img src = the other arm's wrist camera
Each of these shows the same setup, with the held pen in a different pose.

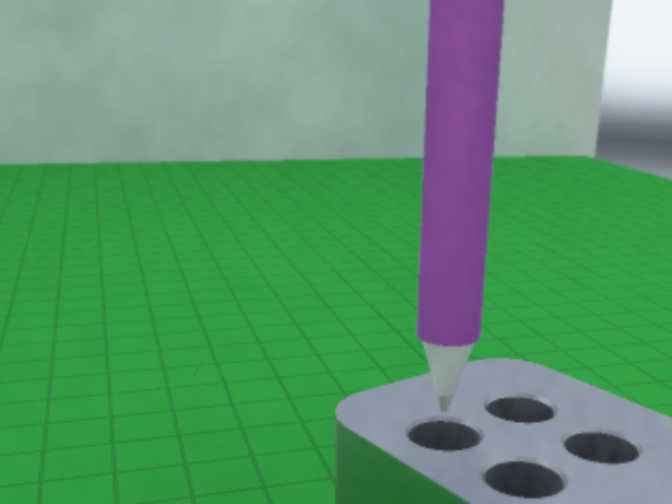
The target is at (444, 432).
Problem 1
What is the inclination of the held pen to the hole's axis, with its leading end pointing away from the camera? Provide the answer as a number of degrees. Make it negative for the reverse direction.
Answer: 0

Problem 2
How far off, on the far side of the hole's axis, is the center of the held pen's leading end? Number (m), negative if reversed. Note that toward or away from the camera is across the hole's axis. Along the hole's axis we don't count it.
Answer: +0.0041

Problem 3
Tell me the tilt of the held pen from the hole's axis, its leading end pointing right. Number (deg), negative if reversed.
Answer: 0
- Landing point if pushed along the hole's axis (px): (443, 421)

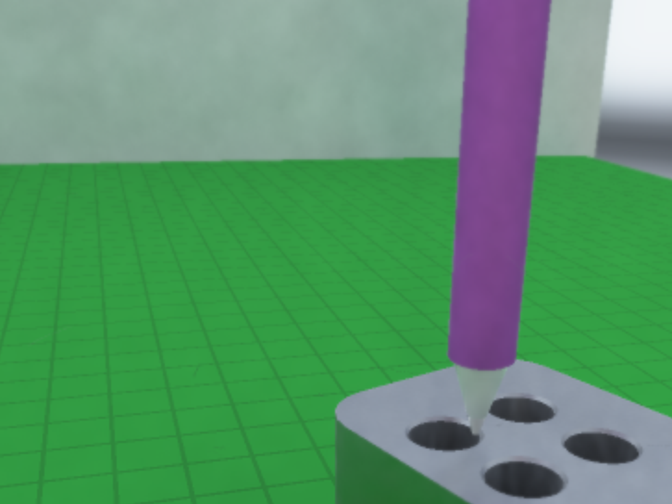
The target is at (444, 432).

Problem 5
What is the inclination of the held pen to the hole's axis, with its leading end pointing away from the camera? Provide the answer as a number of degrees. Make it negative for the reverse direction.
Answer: +4

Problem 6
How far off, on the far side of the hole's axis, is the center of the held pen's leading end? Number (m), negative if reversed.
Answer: -0.0035
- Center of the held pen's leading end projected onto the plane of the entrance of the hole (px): (474, 445)

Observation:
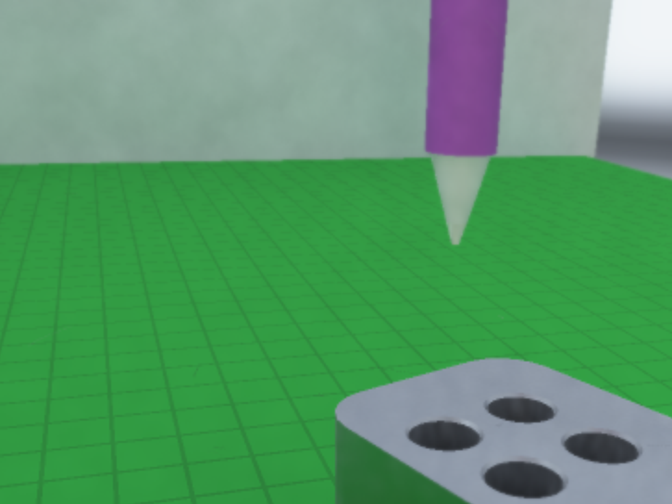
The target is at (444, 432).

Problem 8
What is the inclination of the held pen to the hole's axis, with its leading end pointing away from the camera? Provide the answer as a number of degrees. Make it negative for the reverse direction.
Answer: 0

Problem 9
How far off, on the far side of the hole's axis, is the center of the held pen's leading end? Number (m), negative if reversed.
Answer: 0.0000

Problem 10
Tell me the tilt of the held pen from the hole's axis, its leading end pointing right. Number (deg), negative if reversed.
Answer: 0
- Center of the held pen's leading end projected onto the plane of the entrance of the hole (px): (444, 432)

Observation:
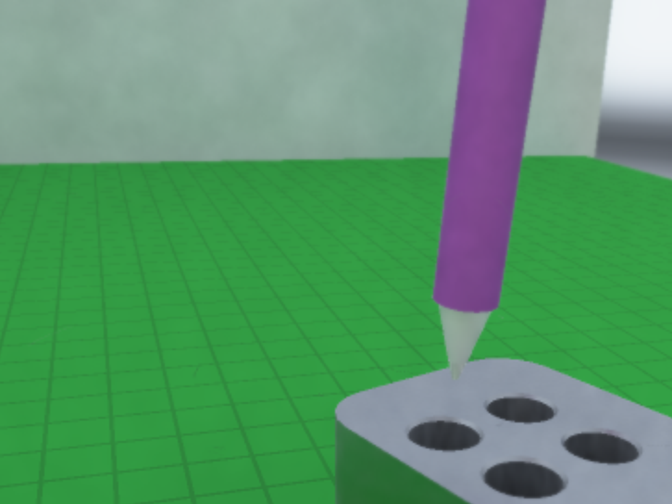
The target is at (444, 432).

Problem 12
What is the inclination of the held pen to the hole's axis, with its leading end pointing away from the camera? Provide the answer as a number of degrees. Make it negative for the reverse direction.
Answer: +2

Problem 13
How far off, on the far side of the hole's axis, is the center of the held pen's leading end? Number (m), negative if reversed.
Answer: +0.0016

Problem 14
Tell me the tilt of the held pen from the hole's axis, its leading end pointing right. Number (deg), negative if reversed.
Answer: -4
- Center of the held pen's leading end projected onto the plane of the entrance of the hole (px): (452, 428)

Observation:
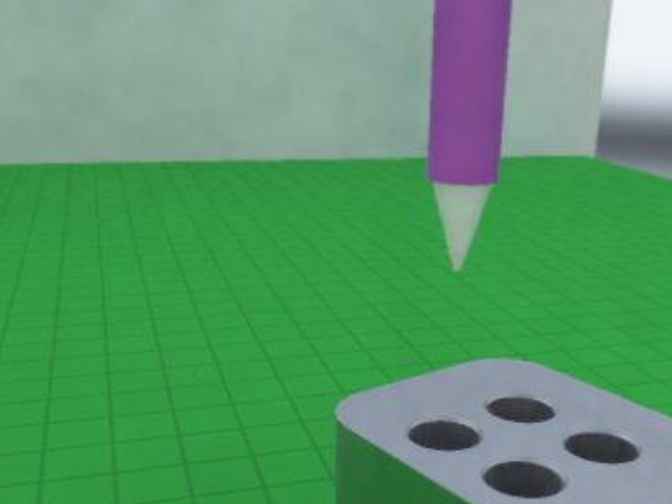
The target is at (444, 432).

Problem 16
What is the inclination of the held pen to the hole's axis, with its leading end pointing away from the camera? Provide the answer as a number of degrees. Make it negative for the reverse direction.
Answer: 0

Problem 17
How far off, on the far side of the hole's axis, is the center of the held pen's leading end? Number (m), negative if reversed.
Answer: -0.0003

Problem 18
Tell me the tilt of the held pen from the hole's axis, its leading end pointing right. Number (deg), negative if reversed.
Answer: 0
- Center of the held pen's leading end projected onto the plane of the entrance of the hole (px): (447, 433)

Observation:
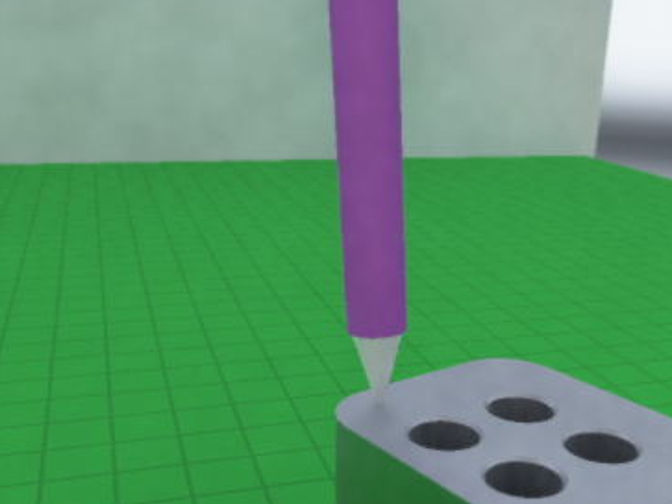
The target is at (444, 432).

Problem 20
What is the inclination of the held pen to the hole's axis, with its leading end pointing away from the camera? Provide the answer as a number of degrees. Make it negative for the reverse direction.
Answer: -3

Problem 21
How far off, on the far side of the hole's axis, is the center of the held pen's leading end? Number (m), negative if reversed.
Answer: +0.0096

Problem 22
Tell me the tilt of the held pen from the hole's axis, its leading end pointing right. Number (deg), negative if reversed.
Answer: +4
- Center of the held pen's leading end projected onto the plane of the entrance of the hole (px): (379, 404)

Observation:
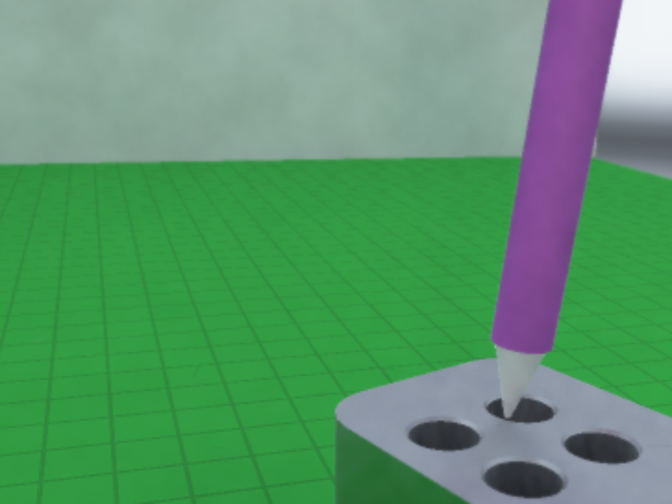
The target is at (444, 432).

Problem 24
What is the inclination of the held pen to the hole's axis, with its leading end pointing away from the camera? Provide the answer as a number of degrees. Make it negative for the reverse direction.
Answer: -2

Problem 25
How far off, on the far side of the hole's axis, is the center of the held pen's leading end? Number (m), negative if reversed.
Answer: +0.0072

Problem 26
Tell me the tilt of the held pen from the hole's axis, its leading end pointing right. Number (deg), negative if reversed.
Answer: -5
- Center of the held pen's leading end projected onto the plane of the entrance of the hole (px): (507, 417)

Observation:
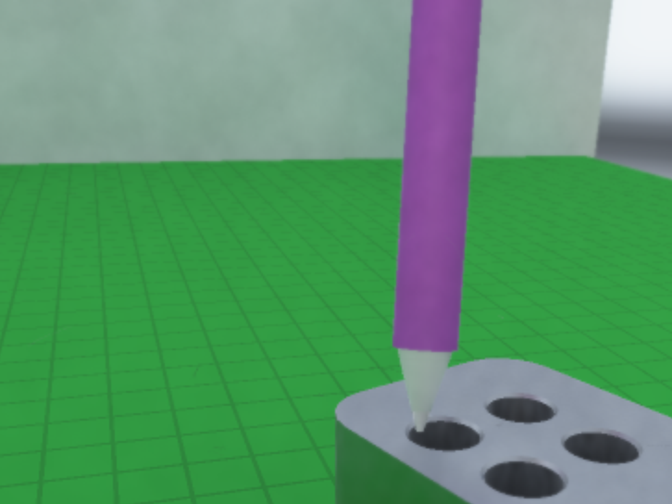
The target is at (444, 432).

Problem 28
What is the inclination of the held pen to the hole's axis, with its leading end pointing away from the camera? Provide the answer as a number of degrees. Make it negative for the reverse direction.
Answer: -15

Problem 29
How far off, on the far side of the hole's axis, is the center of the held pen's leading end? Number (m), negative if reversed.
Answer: -0.0030

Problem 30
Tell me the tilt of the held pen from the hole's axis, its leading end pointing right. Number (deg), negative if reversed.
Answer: -1
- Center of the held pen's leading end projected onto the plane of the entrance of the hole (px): (419, 440)
